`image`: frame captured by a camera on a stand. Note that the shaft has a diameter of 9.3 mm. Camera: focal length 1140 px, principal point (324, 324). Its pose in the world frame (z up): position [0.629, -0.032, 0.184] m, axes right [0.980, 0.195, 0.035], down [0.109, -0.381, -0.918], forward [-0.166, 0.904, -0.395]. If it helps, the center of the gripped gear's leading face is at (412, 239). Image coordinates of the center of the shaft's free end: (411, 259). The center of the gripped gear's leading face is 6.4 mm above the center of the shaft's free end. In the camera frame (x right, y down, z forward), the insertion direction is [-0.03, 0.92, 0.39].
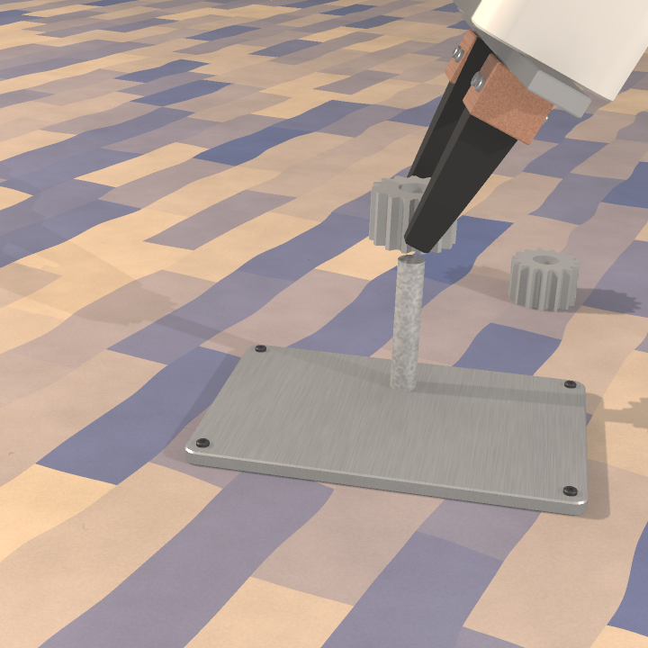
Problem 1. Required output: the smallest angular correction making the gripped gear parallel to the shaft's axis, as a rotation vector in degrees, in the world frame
[0, 0, 0]

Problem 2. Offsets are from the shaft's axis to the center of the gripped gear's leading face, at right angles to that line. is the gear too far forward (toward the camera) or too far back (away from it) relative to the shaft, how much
too far back, 2 mm

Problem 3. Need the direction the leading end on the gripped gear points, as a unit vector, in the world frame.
[0.00, 0.00, -1.00]

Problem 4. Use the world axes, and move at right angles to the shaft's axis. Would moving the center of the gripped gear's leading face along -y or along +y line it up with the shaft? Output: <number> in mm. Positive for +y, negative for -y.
-2

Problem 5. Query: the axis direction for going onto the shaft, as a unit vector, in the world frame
[0.00, 0.00, -1.00]

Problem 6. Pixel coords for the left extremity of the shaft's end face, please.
(398, 258)

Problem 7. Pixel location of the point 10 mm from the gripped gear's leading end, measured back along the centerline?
(414, 211)

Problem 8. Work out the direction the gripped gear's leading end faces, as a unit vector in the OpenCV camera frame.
[-0.03, 0.92, 0.40]

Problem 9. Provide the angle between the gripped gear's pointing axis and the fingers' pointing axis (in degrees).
26

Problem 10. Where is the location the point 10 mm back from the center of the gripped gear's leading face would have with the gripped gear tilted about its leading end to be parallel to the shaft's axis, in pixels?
(413, 211)

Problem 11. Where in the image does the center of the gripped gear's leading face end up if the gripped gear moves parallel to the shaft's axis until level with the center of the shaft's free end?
(410, 257)
